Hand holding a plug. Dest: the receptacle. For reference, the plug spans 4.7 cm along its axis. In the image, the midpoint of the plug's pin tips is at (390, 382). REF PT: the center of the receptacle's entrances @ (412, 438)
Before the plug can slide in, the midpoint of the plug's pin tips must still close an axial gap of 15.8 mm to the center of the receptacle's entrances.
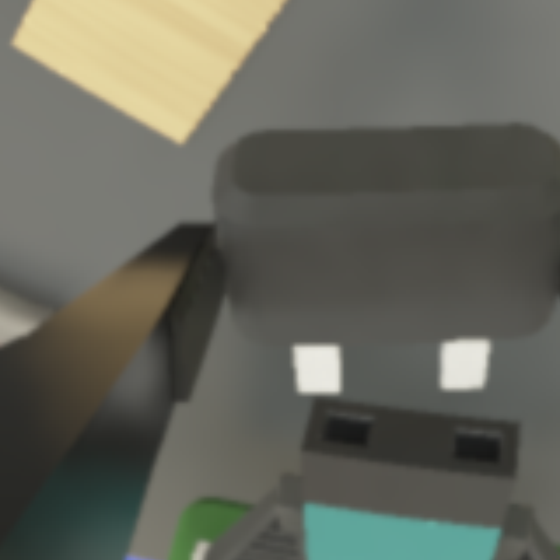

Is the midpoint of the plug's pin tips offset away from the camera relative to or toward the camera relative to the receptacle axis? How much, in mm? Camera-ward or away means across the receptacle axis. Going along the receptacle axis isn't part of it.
0 mm

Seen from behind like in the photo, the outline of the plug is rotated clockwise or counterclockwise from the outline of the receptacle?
counterclockwise

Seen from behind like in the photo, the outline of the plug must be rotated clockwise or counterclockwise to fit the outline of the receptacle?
clockwise

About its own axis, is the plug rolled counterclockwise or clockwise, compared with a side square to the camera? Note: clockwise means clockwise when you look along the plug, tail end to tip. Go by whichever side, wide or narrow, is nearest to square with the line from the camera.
Counterclockwise

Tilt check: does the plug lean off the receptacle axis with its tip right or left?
Right
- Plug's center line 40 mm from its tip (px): (393, 201)
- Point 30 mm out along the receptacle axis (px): (423, 332)
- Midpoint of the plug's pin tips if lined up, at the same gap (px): (418, 386)
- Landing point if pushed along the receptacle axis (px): (387, 434)
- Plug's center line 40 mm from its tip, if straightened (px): (402, 205)
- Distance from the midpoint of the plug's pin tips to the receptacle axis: 4 mm
